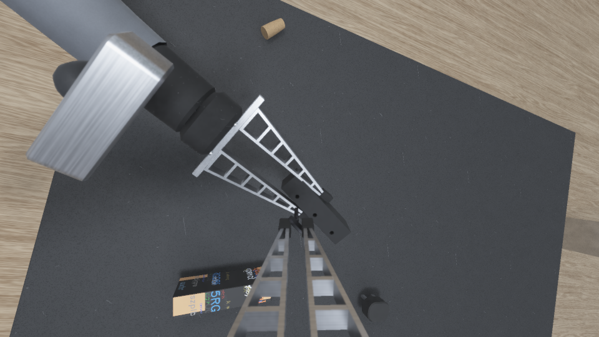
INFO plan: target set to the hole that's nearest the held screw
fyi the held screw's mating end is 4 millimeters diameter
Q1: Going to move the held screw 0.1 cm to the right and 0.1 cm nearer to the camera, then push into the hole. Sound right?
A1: Not yet. Tilt the held screw's rear end 3° further from the camera, pivoting on its tip. Then make that move, and push it straight in.
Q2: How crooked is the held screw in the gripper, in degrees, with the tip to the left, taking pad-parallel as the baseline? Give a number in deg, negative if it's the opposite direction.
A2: 0
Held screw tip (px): [296, 209]
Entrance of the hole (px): [297, 196]
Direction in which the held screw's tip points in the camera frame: [-0.02, -0.18, 0.98]
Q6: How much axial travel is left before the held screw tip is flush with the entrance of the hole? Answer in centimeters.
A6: Unclear from this far: roughly 1.8 to 4.4 cm. A closer look would help.
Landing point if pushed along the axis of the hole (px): [296, 197]
